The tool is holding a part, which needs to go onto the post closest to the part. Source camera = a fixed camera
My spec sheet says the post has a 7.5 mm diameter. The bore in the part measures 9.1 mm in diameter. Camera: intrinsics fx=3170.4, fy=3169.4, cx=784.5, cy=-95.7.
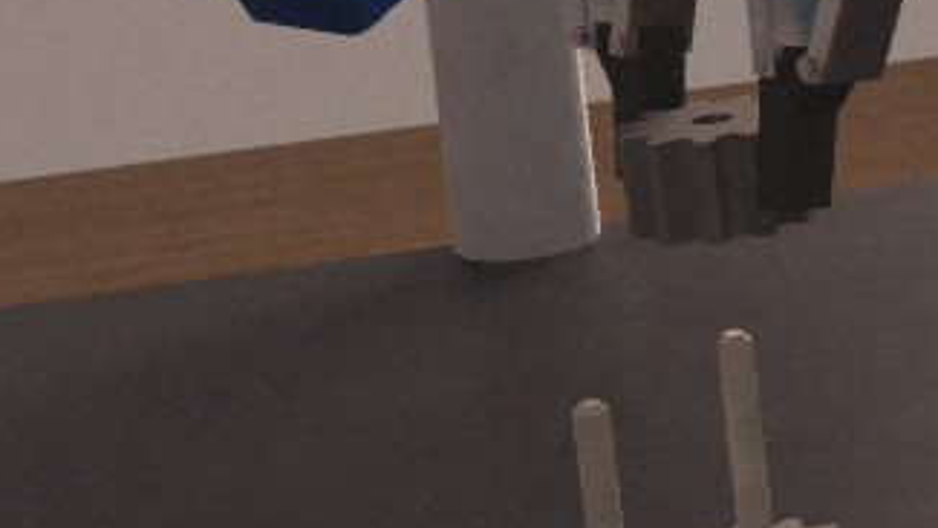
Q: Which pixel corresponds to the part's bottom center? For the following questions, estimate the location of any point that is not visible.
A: (725, 219)

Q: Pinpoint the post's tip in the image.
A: (733, 333)

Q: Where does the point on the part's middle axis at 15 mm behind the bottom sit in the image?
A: (715, 150)

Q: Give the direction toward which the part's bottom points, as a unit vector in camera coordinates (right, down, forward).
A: [0.13, 0.98, 0.16]

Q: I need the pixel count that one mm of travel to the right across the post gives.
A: 4.7

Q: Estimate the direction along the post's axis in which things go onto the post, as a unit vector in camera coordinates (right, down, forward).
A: [0.11, 0.98, 0.14]

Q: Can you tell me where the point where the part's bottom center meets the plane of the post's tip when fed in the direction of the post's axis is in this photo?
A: (738, 334)

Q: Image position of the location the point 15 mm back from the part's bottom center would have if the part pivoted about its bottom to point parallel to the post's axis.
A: (717, 150)

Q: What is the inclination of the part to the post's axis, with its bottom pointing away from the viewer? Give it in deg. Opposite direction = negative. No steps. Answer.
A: +1

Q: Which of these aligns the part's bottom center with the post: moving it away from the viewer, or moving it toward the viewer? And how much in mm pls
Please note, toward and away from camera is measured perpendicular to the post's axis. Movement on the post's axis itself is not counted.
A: Hard to tell from this view: probably between 5 mm toward and 5 mm away. A closer look or another angle would help.
